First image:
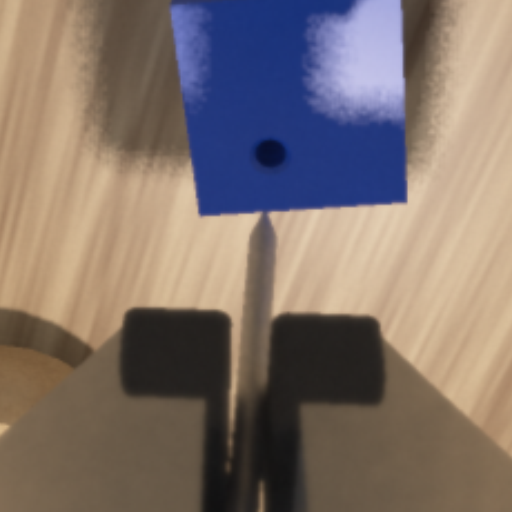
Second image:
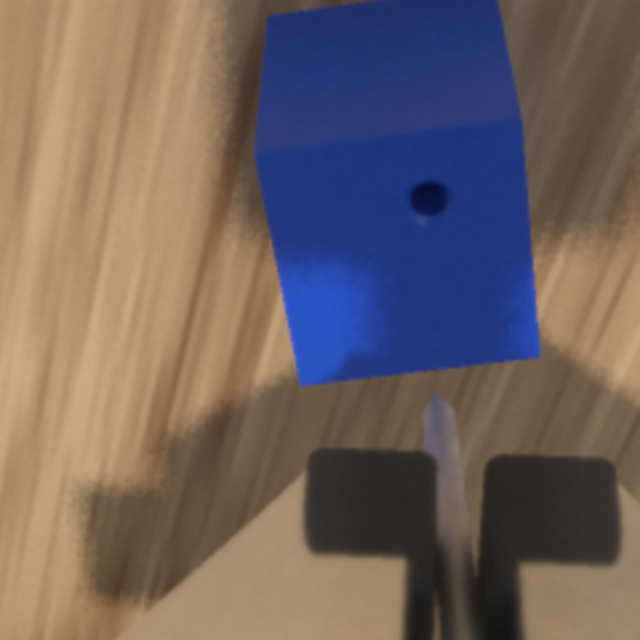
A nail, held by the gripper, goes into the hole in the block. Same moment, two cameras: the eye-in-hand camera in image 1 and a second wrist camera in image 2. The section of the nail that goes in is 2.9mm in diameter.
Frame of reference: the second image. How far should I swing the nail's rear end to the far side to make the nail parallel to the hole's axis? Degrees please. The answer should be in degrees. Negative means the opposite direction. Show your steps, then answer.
If it were straight, the nail would be seen about 35° from end-on
It's seen about 25° from end-on
Its rear end leans 35 - 25 = 10° to the near side, so its tip points to the far side
Final answer: 10
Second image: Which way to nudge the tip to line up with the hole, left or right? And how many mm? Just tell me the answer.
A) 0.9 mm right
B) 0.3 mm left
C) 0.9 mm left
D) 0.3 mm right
A
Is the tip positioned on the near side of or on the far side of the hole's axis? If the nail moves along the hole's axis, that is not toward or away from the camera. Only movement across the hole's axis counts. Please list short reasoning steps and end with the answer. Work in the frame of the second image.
The second image: tip at (436, 394), hole at (429, 202)
The first image: tip at (265, 211), hole at (270, 156)
Let g be the gap along the axis, d the offset away from the second image's camera, and s the offset to the right in the second image
s ≈ -0.9 mm
In the second image it looks 17.3 mm out along the axis: 0.47 g + 0.88 d + 0.01 s = 17.3
In the first image it looks 5.9 mm out along the axis: 0.45 g - 0.88 d + 0.13 s = 5.9
Solving: g = 25.4 mm, d = 6.1 mm
Final answer: Far side
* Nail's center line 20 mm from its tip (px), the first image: (255, 344)
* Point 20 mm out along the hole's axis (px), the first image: (262, 237)
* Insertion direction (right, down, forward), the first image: [0.11, -0.58, 0.81]
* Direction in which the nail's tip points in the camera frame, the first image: [0.10, -0.71, 0.69]
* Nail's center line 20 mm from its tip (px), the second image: (447, 501)
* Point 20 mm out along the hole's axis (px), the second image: (438, 307)
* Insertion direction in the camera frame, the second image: [-0.01, -0.63, 0.78]
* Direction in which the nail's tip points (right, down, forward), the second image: [0.00, -0.49, 0.87]
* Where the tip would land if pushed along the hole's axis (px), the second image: (425, 256)
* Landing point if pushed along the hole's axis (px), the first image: (274, 110)
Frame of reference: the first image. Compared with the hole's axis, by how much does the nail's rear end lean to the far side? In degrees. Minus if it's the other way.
10
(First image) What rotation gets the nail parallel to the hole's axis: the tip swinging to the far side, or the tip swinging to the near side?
Far side
